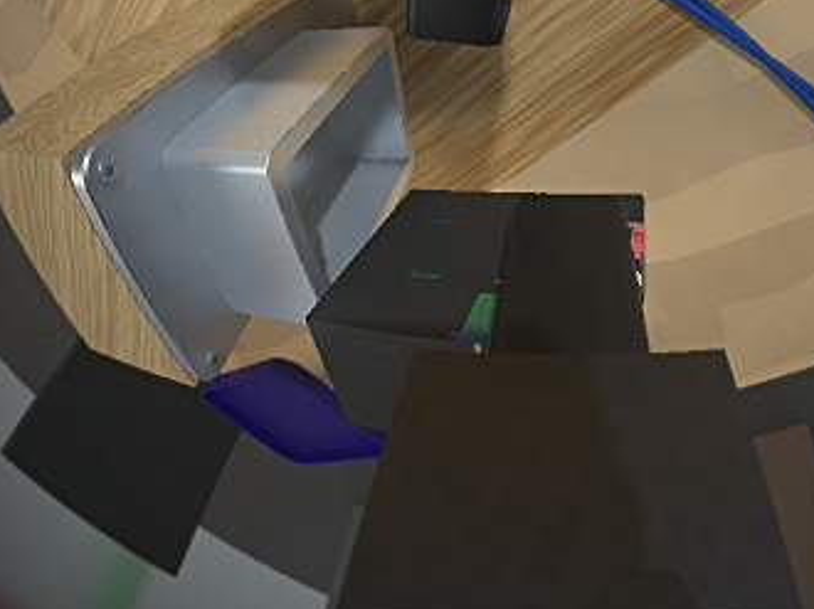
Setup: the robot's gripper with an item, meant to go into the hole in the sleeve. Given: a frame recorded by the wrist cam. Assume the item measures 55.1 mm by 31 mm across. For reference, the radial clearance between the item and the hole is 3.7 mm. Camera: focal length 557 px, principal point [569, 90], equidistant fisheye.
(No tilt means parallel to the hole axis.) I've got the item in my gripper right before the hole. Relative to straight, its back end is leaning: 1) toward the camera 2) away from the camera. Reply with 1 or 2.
1

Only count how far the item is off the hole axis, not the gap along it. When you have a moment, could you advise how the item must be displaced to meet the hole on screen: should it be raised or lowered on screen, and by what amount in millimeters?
Raised, 32.8 mm

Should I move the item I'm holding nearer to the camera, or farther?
I should move it farther.

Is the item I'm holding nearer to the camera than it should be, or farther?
It's nearer than it should be.

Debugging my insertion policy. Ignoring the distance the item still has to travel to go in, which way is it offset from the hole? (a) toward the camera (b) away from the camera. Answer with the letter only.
a

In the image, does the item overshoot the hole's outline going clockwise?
Yes.

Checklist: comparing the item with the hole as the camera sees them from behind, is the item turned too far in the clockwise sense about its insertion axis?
Yes

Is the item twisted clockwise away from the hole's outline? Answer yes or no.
Yes
